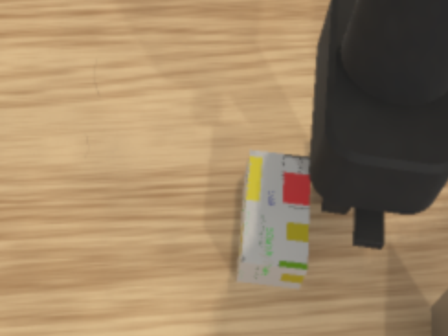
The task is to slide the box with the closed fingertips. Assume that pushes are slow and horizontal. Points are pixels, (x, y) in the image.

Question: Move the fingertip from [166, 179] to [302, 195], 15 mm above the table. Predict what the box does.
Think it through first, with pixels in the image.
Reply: In the image, it goes mostly right.
The center of mass is at [274, 218].
The push's line passes above the center of mass.
Pushing right, above the center of mass, turns it clockwise.
Answer: It slides, and turns clockwise by about 45° (seen from above).
